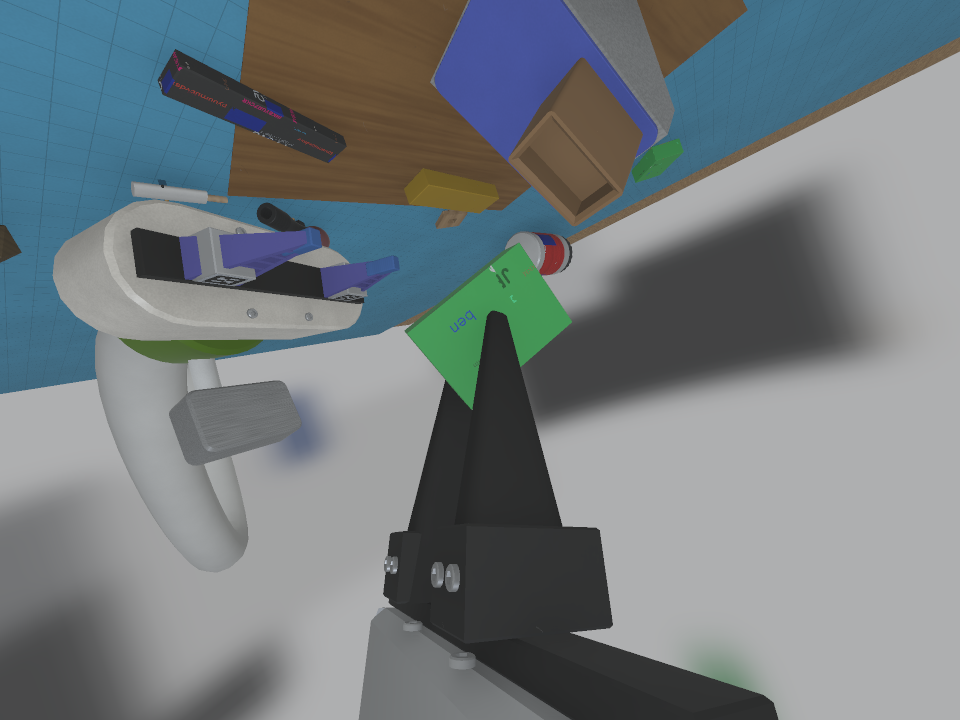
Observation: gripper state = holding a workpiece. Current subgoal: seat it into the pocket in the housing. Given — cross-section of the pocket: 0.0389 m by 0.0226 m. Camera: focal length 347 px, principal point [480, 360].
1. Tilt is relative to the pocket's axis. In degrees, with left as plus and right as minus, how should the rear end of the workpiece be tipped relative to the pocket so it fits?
-25°
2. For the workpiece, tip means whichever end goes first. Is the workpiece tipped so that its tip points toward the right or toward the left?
Its tip points toward the right.
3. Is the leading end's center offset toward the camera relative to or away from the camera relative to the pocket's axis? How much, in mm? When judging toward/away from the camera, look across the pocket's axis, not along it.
7.5 mm toward
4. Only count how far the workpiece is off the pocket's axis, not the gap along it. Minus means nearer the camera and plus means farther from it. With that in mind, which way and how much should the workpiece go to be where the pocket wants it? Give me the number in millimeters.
+7.5 mm
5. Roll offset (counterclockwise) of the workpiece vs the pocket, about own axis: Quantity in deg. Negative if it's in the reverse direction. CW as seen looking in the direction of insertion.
0
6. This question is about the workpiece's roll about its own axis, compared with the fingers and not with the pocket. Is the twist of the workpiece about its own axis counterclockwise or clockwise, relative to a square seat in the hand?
clockwise
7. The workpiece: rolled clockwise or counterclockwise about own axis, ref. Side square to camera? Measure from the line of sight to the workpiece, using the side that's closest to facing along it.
clockwise
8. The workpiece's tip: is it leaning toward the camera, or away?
toward
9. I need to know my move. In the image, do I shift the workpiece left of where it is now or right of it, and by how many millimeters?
Left of it, 8.0 mm
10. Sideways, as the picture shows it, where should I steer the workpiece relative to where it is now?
Further left
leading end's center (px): [537, 285]
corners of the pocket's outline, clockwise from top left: [551, 122], [612, 192], [574, 219], [516, 160]
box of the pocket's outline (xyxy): [516, 122, 612, 219]
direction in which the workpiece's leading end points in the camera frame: [0.76, -0.64, 0.13]
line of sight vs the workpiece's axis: 68°
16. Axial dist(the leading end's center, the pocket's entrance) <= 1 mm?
no
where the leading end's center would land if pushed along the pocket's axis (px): [587, 168]
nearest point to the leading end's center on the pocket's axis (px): [510, 288]
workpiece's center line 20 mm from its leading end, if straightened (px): [516, 331]
